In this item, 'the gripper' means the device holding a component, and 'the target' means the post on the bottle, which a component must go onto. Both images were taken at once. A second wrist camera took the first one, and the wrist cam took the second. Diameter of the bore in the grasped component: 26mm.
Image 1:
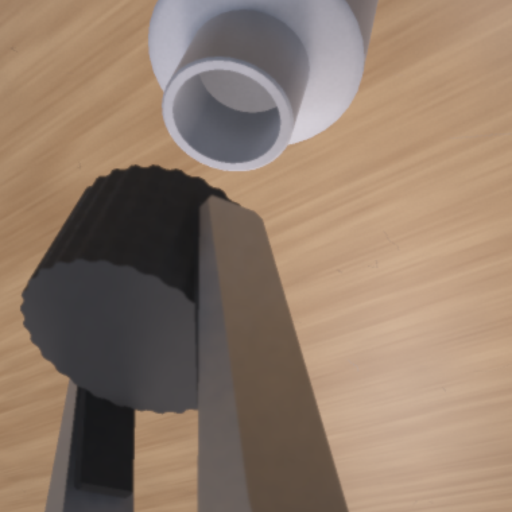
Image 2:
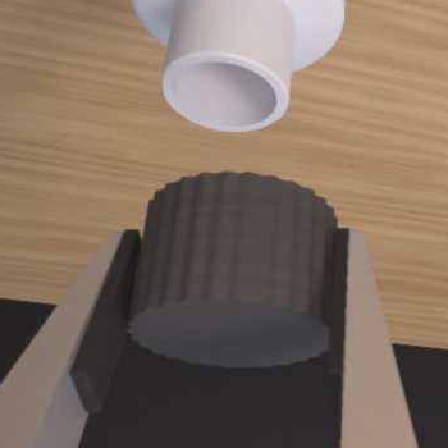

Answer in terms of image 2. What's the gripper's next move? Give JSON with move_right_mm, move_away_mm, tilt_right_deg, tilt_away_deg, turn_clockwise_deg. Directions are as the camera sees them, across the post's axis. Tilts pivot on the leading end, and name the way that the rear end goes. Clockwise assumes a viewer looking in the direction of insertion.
{"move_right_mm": -6.5, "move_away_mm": 3.2, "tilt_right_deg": -2, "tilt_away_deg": 0, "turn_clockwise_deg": 0}
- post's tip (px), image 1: (225, 118)
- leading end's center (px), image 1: (168, 244)
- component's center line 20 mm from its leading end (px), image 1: (125, 338)
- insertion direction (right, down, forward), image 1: [0.29, -0.62, 0.73]
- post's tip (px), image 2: (224, 96)
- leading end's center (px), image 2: (244, 219)
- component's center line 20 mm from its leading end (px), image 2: (233, 331)
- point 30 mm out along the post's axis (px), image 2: (203, 234)
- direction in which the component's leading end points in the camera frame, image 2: [-0.01, -0.86, 0.50]
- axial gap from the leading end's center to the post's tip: 28 mm
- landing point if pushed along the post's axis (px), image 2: (260, 91)
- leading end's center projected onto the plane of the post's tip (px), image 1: (211, 146)
